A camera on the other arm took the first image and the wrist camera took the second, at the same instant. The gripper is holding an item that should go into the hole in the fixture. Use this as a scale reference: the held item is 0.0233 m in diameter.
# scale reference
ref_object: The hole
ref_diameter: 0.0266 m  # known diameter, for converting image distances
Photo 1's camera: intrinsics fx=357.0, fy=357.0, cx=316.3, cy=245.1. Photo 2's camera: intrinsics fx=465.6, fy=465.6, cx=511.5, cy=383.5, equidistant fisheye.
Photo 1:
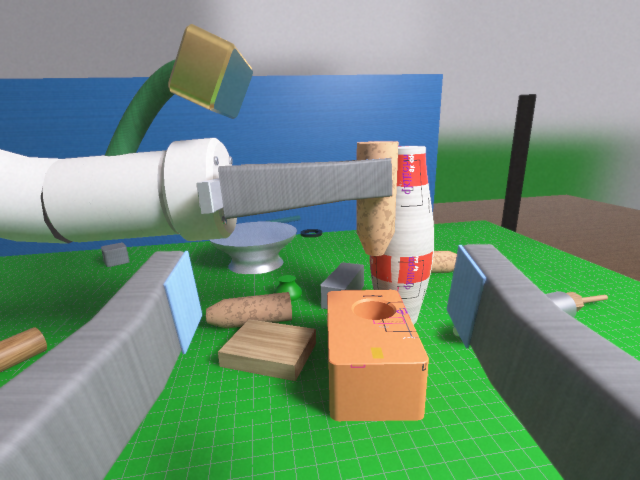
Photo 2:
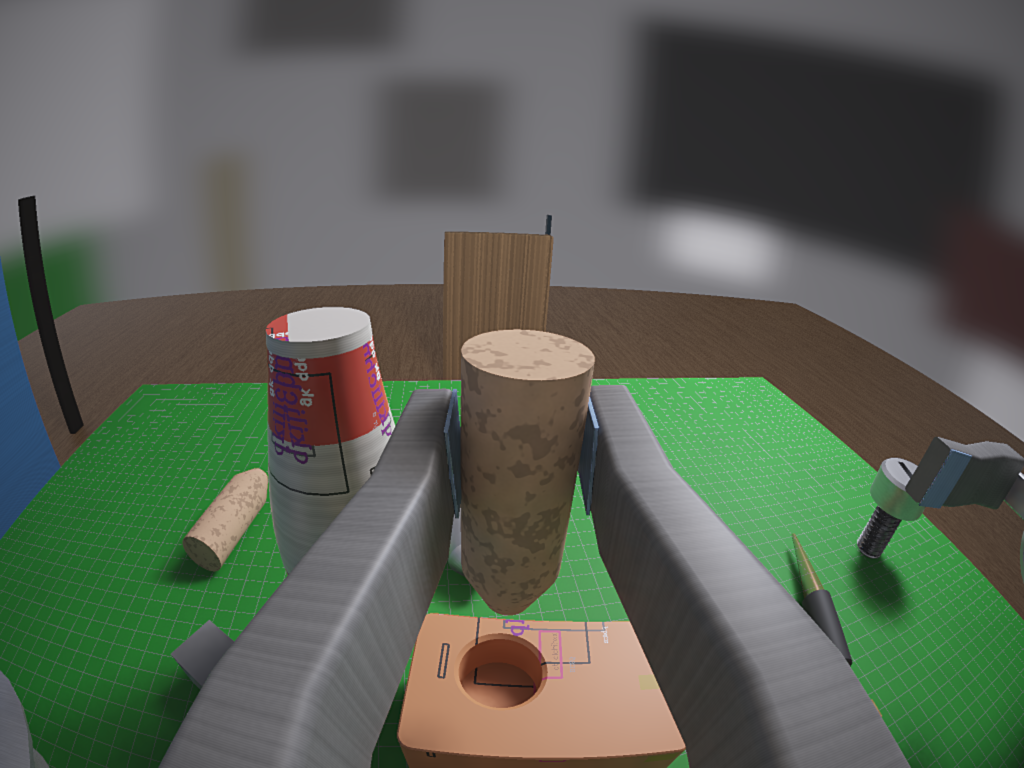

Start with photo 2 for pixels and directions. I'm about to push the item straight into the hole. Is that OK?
Yes. It's lined up and straight, so push it straight in.
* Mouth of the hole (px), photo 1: (373, 308)
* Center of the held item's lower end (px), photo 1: (374, 252)
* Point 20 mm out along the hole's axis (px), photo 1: (374, 280)
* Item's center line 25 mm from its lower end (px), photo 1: (375, 213)
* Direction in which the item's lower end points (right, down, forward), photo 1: [0.03, 0.95, 0.31]
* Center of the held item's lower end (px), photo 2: (507, 597)
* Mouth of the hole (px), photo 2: (500, 670)
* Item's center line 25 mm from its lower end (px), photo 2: (513, 528)
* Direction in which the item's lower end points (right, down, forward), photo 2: [-0.06, 0.90, 0.43]
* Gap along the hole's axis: 39 mm
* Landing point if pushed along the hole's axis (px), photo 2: (501, 670)
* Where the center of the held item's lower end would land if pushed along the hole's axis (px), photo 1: (373, 308)
